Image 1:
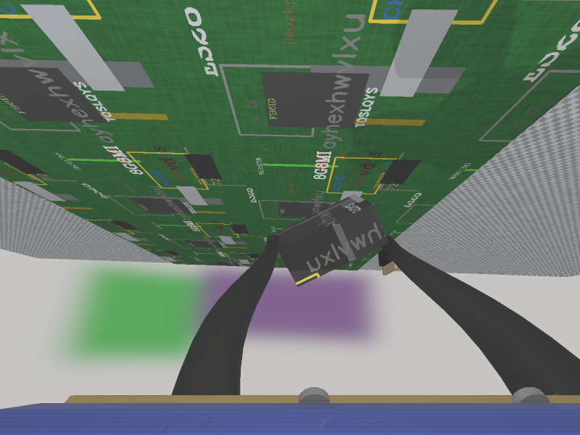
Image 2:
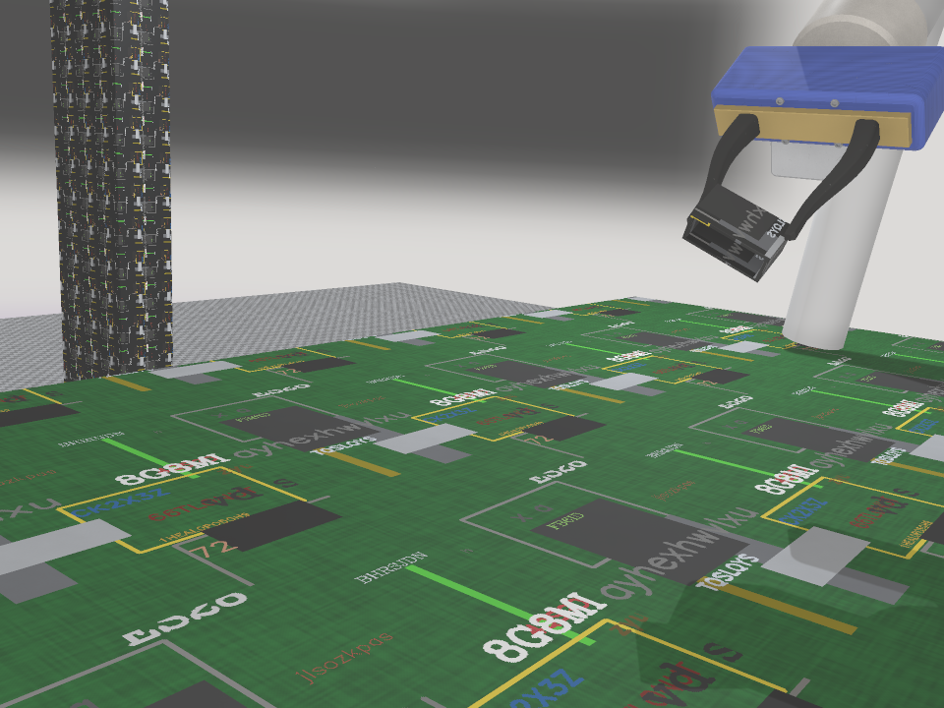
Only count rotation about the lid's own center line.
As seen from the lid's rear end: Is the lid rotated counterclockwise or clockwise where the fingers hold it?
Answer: Counterclockwise
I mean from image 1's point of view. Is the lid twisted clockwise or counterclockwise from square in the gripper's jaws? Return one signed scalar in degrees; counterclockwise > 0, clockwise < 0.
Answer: +26.5
